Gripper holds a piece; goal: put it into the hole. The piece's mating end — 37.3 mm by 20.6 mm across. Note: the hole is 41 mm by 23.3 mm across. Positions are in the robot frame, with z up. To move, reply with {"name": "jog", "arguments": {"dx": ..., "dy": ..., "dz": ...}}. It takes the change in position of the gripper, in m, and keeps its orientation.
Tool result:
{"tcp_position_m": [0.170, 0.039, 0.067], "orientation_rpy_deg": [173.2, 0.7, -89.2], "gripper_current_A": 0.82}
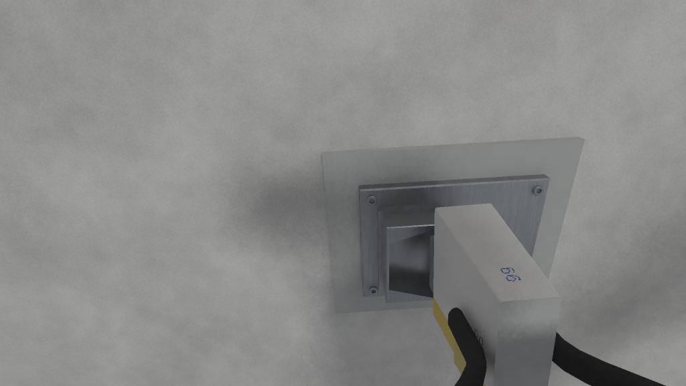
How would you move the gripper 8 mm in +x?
{"name": "jog", "arguments": {"dx": 0.008, "dy": 0.000, "dz": 0.000}}
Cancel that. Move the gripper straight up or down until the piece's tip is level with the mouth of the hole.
{"name": "jog", "arguments": {"dx": 0.000, "dy": 0.000, "dz": -0.006}}
